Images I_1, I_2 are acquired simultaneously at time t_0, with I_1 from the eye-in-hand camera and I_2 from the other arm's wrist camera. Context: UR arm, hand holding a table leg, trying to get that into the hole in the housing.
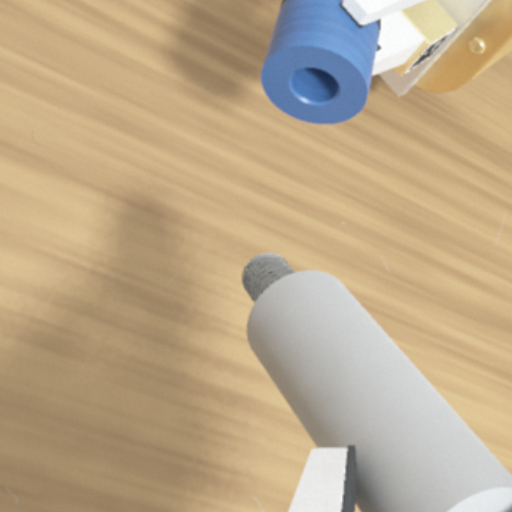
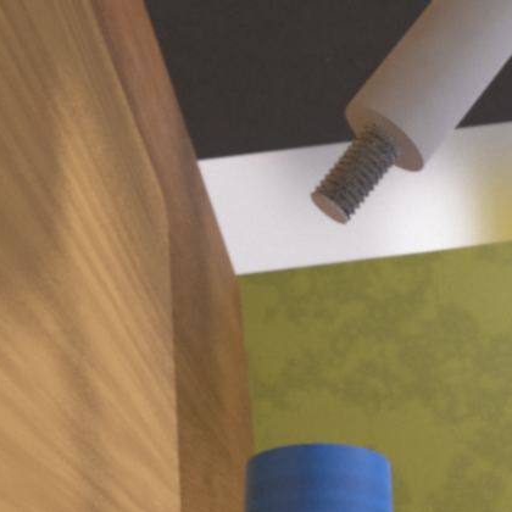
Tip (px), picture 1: (264, 274)
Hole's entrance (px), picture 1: (314, 86)
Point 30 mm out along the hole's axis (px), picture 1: (290, 184)
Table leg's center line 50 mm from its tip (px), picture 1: (371, 412)
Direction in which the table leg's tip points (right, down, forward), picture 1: [-0.49, -0.42, 0.76]
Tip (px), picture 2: (328, 209)
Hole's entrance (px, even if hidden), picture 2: (317, 468)
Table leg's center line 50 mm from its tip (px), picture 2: (471, 28)
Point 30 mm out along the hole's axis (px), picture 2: (316, 316)
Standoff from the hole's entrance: 56 mm
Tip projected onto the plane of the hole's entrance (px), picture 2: (331, 470)
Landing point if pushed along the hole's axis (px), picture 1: (313, 77)
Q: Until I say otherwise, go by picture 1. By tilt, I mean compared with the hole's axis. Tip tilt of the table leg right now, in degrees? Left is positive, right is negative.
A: +25°
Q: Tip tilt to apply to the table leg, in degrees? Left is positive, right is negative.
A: -25°
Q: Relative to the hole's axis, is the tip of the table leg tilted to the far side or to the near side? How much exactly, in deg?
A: Far side, 34 degrees
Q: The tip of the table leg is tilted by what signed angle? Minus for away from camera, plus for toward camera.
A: -34°
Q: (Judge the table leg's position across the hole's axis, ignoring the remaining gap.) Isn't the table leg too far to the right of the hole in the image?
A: No
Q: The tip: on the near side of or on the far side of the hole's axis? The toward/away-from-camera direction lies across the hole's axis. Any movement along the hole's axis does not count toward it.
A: Near side
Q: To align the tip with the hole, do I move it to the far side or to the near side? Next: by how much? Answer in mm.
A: Far side, 3 mm
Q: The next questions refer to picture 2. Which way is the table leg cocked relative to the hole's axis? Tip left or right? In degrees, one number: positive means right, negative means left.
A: -38
